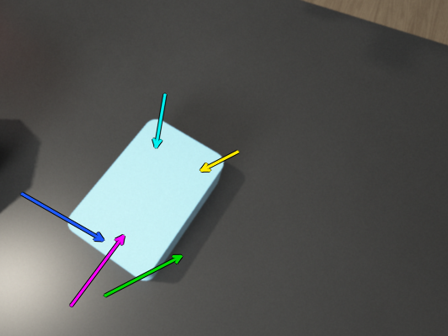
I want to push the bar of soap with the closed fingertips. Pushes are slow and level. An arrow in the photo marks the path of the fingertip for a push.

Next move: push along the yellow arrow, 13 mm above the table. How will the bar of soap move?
It slides along with almost no turn.
